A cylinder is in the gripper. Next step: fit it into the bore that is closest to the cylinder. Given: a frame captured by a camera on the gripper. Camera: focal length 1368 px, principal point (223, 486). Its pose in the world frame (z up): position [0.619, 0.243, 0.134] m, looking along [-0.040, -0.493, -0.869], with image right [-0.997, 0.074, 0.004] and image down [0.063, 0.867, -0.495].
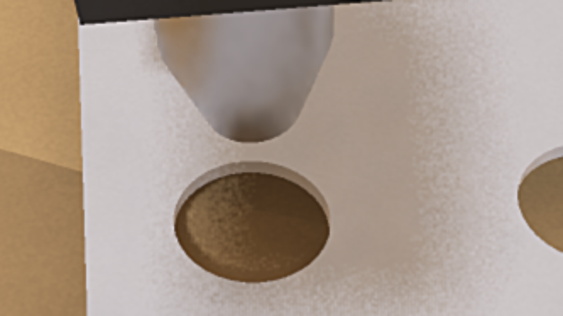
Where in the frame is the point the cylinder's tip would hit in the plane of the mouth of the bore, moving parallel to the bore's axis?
(250, 195)
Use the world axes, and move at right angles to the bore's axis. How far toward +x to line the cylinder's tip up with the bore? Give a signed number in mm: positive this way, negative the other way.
0
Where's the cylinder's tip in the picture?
(252, 103)
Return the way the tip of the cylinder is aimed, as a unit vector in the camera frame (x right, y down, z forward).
[0.09, 0.43, 0.90]
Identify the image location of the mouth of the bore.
(252, 220)
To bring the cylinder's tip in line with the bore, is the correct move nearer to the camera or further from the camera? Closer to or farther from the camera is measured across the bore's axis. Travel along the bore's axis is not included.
nearer
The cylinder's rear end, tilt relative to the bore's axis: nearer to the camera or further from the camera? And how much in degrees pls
nearer, 4 deg
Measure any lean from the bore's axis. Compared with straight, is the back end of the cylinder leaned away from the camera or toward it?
Toward the camera
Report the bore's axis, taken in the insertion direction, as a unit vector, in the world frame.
[0.00, 0.00, -1.00]
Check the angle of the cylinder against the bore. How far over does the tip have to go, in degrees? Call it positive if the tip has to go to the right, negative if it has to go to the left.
-5°
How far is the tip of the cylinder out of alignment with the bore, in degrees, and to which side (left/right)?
5 degrees, right
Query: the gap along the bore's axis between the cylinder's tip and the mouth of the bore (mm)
15 mm
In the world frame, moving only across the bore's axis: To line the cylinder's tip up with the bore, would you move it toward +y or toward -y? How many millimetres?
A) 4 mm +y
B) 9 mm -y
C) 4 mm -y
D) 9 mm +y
A
